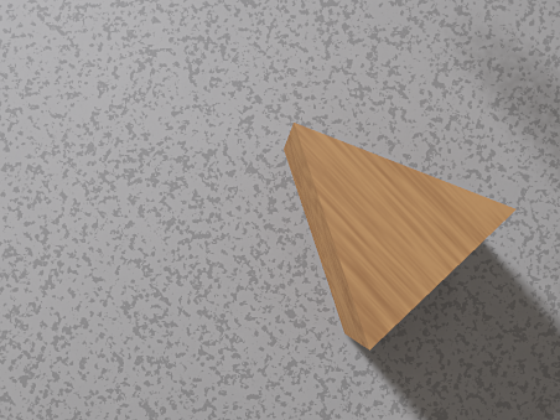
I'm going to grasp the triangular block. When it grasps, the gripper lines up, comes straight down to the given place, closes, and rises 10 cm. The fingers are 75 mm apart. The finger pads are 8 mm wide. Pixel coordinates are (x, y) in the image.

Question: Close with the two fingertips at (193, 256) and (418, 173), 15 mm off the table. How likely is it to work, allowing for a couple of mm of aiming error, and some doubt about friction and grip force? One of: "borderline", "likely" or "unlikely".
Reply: borderline
